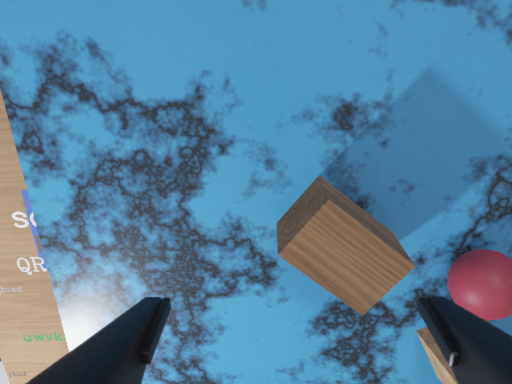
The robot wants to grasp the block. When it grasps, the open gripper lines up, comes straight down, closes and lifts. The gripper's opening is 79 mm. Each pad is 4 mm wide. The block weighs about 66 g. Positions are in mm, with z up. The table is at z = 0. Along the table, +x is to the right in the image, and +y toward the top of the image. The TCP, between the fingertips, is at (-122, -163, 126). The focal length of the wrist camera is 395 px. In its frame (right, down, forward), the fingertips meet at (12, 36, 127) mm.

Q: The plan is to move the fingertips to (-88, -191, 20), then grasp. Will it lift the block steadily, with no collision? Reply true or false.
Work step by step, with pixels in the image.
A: Open fingertips: (273, 235) and (406, 234)
Their height above the table: 20 mm
Way in: clear.
The fingers overlap it by 22 mm from their tips.
Width at the pads: 70 mm
Once gripped, the pads press on it about 15° from head-on.
Weight: about 66 g
Center of mass: (340, 242), 5 mm horizontally from the middle of where it's gripped
The pads can hold that.
Answer: true

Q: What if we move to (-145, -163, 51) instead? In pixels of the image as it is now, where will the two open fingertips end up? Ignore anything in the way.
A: (161, 212) and (318, 211)

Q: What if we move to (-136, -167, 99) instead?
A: (152, 268) and (355, 267)

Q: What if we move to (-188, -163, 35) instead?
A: (90, 199) and (234, 198)
